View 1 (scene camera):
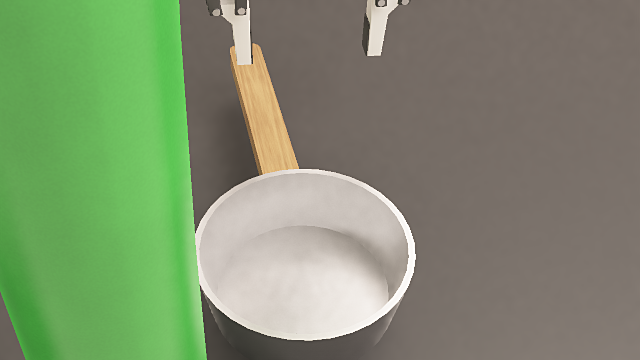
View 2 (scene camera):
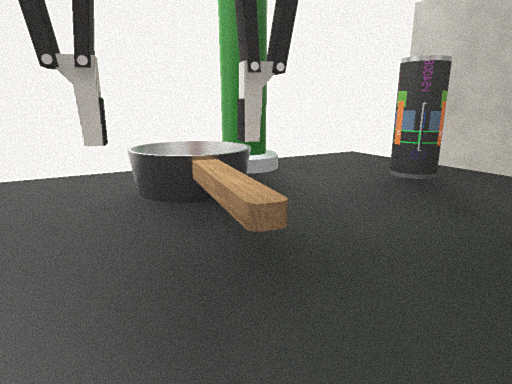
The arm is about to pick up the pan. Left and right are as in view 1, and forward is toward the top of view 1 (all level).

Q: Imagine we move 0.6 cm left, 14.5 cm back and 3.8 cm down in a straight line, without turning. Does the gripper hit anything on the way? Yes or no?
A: Yes
